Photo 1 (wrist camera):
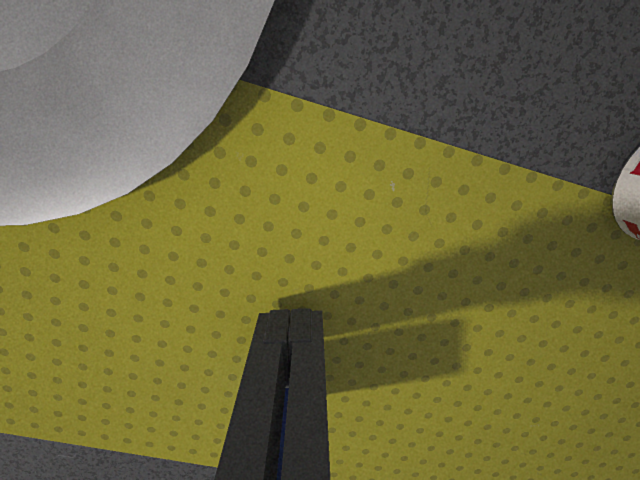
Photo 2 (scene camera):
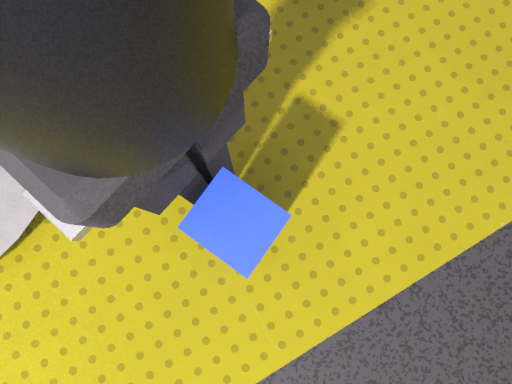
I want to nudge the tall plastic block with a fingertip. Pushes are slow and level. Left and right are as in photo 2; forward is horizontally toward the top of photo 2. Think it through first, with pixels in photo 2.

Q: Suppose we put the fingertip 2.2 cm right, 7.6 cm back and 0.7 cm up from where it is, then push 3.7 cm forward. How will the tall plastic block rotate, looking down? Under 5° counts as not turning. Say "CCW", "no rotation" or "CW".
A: Center of mass: [239, 227]
Path: [239, 310] to [240, 244]
The line of the push goes through the center of mass.
The fingertip meets that side 35° from head-on, so it slides along it, and the force ends up right of the center of mass.
That turns it counterclockwise.
Answer: CCW
